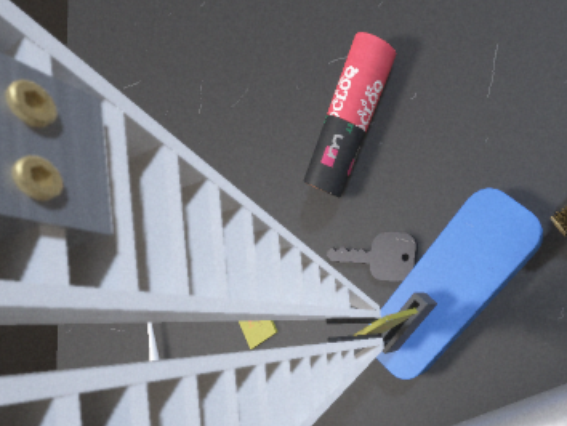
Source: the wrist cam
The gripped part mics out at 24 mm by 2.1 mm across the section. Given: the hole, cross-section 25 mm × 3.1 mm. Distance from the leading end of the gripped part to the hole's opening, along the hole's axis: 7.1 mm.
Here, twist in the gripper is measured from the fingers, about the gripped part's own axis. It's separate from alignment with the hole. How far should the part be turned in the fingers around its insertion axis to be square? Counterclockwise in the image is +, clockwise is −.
-23°
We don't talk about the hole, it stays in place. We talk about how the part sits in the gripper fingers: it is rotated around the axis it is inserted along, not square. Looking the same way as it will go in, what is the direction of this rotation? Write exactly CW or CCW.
CCW
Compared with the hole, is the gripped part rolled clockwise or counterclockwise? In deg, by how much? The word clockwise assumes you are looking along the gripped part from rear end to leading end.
19° clockwise
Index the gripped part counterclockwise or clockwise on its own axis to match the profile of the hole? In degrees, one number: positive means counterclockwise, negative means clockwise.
19
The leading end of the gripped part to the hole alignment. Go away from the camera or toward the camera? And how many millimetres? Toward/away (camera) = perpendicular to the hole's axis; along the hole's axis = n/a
0.3 mm away
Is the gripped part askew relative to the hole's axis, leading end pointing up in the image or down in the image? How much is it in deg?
4° up
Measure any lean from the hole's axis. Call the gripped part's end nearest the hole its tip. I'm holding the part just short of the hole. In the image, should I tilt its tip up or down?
Down
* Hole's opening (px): [399, 323]
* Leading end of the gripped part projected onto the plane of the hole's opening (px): [399, 323]
